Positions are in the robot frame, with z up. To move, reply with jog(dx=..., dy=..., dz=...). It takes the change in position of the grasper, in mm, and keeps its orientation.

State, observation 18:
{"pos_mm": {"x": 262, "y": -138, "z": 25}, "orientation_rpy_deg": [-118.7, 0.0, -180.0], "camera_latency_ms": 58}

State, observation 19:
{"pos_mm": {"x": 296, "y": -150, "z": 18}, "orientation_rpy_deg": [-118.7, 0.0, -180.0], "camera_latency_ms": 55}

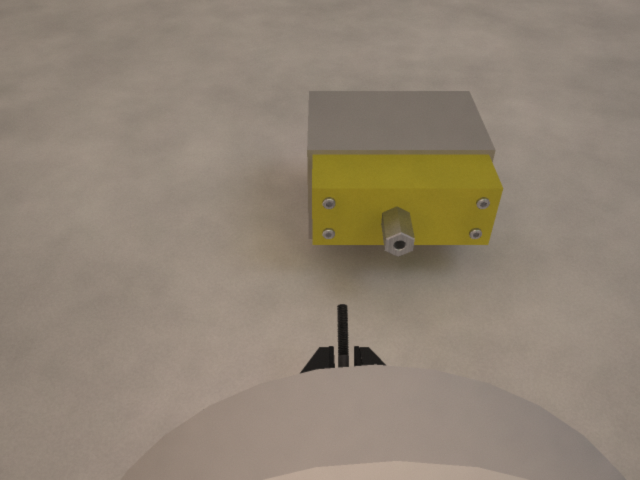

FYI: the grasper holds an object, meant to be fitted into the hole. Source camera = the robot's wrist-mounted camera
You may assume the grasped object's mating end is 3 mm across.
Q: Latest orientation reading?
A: [-118.7, 0.0, -180.0]
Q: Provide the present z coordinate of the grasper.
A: 18 mm
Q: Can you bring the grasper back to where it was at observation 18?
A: jog(dx=-34, dy=12, dz=7)
